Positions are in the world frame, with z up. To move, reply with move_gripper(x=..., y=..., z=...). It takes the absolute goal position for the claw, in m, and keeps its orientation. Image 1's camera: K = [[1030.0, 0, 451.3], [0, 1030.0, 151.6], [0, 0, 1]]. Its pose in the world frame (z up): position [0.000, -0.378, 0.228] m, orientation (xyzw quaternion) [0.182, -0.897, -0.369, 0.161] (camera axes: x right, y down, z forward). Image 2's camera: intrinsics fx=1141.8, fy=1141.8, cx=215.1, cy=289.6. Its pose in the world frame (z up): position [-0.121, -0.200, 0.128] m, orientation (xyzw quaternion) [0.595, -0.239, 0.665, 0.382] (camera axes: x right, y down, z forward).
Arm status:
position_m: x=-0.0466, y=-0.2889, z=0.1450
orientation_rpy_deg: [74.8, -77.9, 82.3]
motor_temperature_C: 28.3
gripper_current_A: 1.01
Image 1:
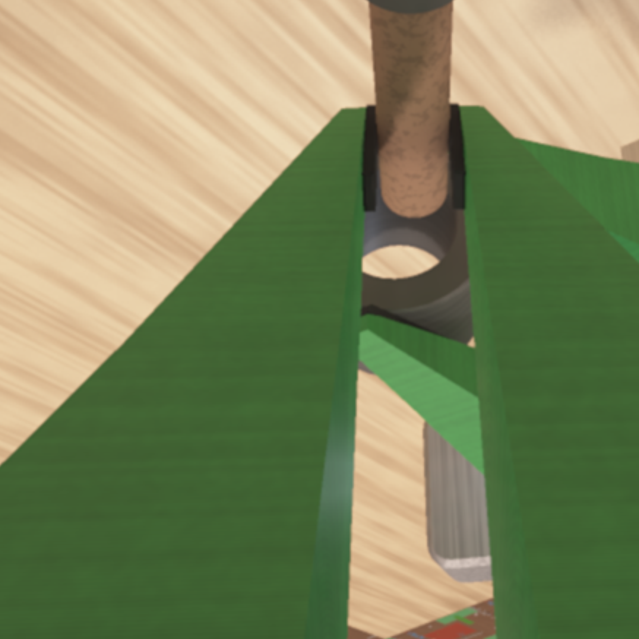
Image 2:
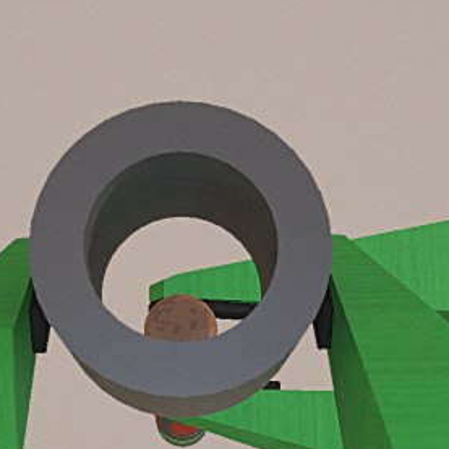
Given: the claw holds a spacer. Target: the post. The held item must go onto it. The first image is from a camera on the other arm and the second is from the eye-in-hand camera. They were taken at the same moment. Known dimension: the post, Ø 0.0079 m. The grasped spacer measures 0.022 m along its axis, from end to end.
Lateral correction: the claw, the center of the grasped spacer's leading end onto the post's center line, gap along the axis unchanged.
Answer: move_gripper(x=-0.0489, y=-0.2900, z=0.1452)
